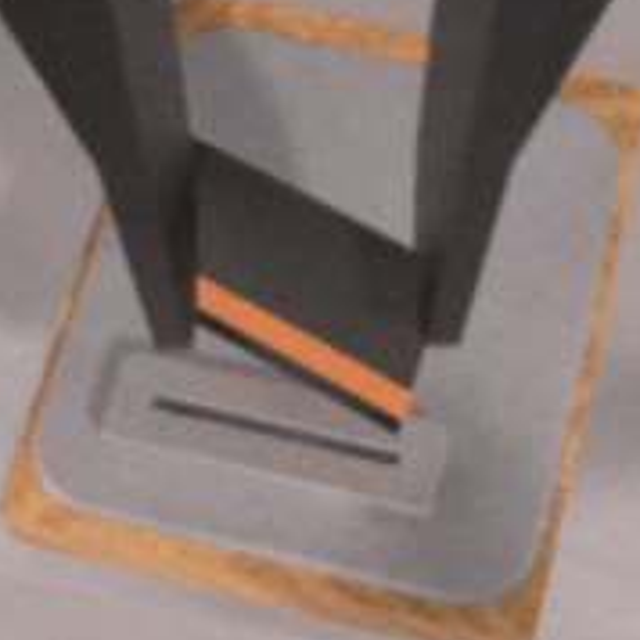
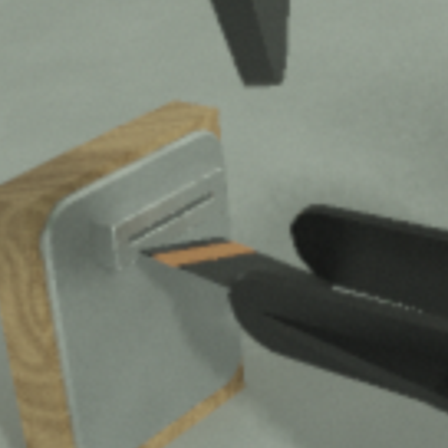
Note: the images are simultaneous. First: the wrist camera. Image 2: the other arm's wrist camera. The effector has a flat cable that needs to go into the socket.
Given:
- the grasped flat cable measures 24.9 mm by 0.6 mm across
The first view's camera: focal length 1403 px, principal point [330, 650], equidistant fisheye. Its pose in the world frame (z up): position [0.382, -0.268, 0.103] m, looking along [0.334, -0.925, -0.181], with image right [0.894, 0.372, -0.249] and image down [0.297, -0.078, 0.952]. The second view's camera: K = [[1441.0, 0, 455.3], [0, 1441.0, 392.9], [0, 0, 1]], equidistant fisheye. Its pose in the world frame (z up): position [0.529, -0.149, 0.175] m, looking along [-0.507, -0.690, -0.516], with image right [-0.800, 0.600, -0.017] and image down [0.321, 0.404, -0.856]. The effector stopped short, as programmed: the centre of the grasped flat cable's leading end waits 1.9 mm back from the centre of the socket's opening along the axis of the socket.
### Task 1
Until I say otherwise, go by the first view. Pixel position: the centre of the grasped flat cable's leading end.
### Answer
[290, 373]
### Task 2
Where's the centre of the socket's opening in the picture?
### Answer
[274, 428]
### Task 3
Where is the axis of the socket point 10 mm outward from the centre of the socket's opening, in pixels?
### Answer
[271, 392]
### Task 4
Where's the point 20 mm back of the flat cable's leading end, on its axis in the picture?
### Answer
[302, 273]
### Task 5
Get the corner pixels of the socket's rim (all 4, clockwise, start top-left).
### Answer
[153, 393], [401, 452], [397, 465], [149, 406]
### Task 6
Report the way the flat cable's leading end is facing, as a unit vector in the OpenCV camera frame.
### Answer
[-0.08, 0.26, 0.96]
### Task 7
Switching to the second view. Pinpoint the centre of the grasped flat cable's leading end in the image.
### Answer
[181, 244]
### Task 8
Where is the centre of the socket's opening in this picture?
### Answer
[172, 217]
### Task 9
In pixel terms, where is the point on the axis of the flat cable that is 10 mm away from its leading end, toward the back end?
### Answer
[217, 258]
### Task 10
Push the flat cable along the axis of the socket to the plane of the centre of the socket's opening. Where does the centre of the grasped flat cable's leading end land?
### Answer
[174, 242]
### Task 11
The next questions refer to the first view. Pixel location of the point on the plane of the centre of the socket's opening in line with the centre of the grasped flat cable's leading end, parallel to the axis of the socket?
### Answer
[290, 380]
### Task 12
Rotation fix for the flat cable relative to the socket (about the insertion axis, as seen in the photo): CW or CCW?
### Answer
CCW
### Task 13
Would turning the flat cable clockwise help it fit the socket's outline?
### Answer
No.
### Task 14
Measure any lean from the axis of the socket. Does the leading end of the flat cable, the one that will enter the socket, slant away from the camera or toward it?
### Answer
toward
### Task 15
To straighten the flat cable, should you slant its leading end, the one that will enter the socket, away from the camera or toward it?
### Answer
away
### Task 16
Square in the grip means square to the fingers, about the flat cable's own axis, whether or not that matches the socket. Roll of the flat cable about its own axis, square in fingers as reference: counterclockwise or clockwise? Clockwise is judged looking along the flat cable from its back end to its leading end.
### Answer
Clockwise
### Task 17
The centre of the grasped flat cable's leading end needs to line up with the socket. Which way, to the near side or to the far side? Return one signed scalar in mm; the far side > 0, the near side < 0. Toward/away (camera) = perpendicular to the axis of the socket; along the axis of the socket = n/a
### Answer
-5.1
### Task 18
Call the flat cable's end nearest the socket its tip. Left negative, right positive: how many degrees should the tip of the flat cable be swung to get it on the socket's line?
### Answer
4.1°
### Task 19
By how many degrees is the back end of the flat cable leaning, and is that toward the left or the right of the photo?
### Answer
4.1°, toward the right.
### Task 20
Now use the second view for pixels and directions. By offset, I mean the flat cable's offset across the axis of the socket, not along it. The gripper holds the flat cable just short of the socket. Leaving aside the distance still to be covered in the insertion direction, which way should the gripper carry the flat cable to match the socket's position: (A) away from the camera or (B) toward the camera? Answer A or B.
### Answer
B
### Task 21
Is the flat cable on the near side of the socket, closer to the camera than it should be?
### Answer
No
